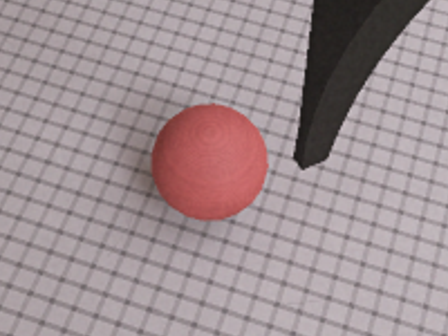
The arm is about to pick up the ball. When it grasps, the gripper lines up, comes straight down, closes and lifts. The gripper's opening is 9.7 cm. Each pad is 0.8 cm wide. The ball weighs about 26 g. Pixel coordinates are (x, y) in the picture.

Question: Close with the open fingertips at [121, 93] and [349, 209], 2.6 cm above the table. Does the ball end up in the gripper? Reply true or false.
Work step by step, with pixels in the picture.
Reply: Way in: clear.
The fingers overlap it by 1.8 cm from their tips.
Width at the pads: 4.1 cm
Once gripped, the pads press on it about 15° from head-on.
Weight: about 26 g
Center of mass: [209, 162], 0.7 cm horizontally from the middle of where it's gripped
The pads can hold that.
Answer: true
